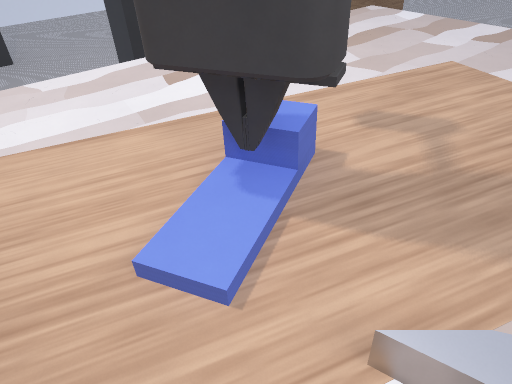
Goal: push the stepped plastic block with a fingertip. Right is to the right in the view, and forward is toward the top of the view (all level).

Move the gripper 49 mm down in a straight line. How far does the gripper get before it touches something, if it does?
About 22 mm
